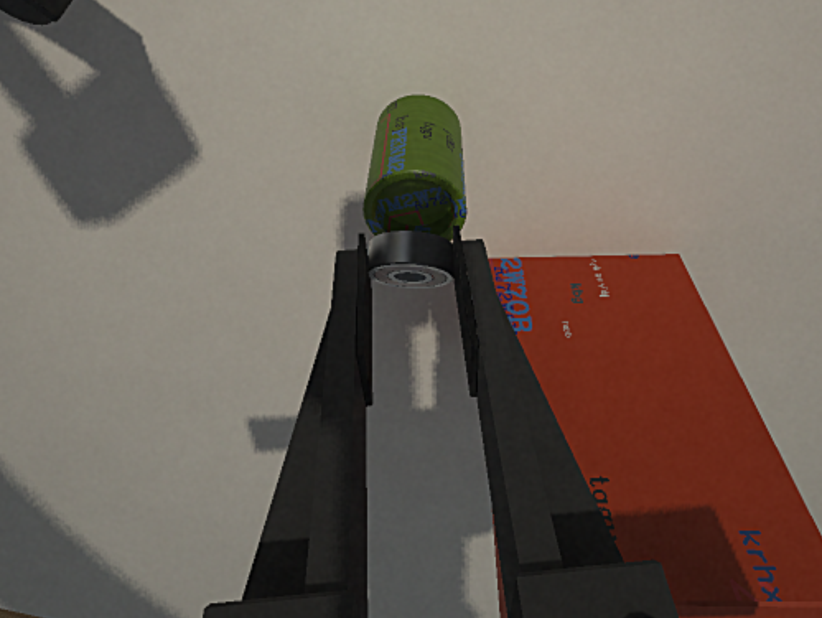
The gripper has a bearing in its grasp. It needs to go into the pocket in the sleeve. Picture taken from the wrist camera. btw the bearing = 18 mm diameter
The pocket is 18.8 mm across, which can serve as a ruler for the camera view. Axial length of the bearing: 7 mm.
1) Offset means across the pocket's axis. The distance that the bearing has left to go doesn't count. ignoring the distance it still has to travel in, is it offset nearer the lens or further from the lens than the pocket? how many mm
nearer the lens, 2.1 mm
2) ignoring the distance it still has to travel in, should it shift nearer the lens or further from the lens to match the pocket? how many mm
further from the lens, 2.1 mm
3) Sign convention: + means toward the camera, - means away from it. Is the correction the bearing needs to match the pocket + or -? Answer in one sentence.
The correction is -.
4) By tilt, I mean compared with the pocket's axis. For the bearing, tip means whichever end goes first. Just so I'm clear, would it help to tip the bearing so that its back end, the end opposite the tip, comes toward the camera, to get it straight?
Yes
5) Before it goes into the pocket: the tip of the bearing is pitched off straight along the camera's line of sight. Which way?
Toward the lens
